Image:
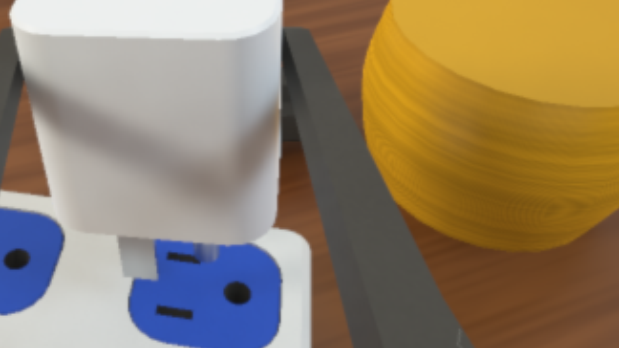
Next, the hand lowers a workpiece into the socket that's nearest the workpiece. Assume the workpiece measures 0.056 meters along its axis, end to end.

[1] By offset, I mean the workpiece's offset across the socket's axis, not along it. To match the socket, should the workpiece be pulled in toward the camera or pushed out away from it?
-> Pulled in

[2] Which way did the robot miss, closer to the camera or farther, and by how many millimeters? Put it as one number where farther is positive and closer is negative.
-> +1.5 mm

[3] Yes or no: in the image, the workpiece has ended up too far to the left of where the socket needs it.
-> Yes

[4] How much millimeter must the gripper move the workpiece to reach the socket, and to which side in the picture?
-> 6.1 mm to the right

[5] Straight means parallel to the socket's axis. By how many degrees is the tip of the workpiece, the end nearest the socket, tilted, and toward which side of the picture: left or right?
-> 5° to the right

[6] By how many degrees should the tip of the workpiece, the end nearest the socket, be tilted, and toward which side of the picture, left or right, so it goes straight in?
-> 5° to the left

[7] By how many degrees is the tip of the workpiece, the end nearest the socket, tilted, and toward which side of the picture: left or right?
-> 5° to the right
